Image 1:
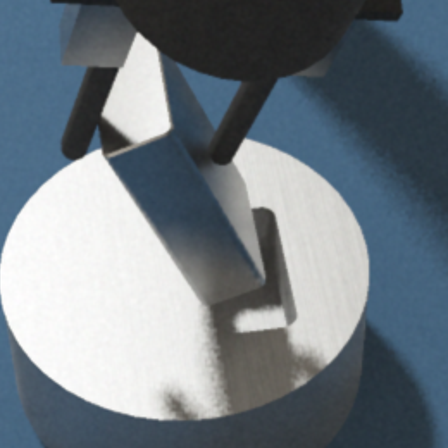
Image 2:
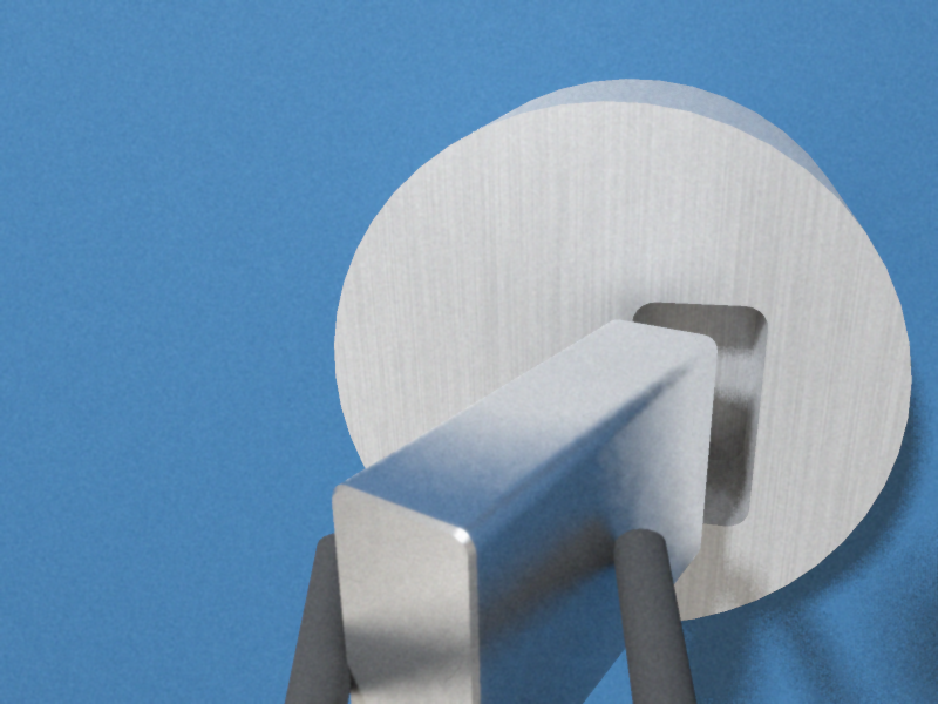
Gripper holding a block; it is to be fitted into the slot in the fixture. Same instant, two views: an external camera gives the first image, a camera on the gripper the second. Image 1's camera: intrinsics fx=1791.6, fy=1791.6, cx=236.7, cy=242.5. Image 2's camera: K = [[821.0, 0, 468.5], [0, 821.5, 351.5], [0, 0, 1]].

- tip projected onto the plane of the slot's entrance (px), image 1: (224, 267)
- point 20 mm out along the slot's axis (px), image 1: (246, 233)
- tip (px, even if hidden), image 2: (655, 438)
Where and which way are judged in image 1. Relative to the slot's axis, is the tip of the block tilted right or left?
right
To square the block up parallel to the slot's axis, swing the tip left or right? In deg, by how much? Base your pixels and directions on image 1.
21° left
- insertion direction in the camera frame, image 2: [0.26, -0.38, 0.89]
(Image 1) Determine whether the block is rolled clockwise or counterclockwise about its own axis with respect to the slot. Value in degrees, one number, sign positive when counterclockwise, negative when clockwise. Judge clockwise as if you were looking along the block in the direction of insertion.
0
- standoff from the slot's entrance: 14.0 mm
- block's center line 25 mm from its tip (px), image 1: (198, 200)
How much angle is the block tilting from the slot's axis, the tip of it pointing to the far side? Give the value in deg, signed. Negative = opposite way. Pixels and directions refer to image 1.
1
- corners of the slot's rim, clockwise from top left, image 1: (196, 214), (273, 205), (299, 325), (218, 335)
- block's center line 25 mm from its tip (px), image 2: (602, 487)
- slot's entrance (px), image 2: (692, 419)
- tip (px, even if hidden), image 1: (224, 242)
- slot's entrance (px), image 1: (246, 268)
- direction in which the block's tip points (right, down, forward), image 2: [0.58, -0.30, 0.76]
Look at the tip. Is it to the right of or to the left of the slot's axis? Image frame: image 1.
left
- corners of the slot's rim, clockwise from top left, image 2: (632, 301), (770, 307), (747, 528), (625, 515)
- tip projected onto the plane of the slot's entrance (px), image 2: (658, 410)
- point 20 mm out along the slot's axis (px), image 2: (690, 462)
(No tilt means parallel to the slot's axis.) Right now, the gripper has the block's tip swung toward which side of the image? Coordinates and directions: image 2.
Right
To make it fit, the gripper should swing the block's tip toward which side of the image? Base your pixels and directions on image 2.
Left
